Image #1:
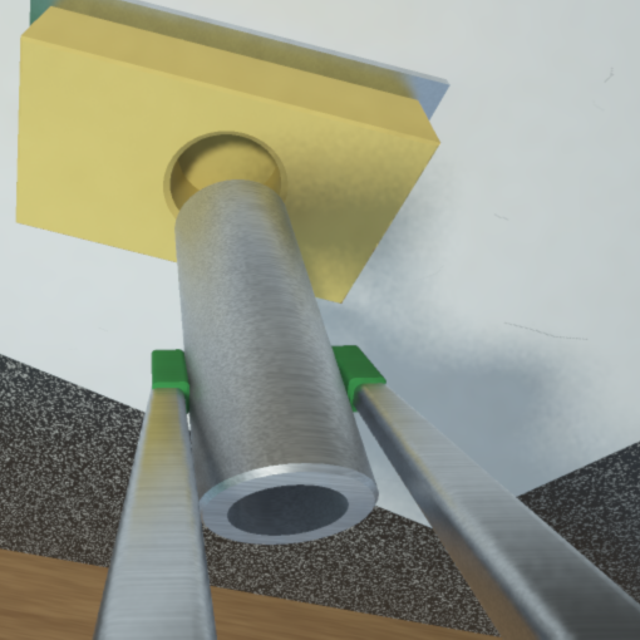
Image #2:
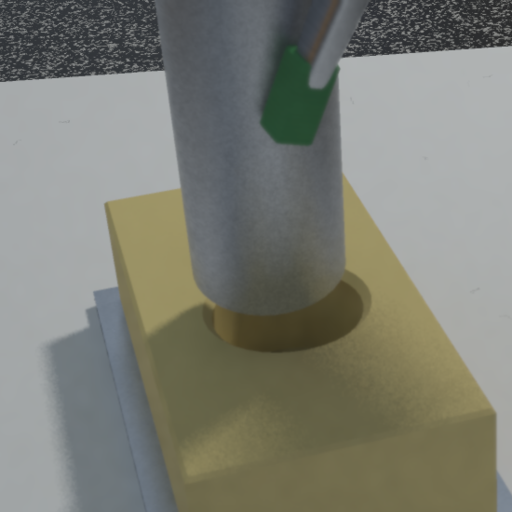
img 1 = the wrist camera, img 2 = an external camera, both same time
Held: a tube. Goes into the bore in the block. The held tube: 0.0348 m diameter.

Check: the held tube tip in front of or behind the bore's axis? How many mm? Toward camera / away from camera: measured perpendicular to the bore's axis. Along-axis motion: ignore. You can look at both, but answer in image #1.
4.8 mm behind
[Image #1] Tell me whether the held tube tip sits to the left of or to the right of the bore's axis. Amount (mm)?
3.0 mm right
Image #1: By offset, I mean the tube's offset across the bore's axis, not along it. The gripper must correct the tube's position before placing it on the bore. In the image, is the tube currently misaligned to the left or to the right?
To the right
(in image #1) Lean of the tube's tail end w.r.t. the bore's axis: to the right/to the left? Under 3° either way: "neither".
right
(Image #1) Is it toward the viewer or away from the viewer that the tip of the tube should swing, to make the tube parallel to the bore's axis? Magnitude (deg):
3° away
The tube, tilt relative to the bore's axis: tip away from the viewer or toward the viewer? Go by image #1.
toward
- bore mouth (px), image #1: [224, 189]
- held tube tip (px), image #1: [230, 228]
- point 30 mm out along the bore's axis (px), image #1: [219, 244]
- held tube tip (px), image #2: [269, 262]
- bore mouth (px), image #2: [287, 304]
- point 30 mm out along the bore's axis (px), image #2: [276, 191]
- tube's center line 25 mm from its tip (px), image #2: [261, 174]
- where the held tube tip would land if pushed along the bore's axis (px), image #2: [274, 316]
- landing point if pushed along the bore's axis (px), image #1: [232, 203]
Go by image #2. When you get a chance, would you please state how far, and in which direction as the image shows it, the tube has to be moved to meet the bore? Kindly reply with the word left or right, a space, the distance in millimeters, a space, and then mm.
right 3.2 mm
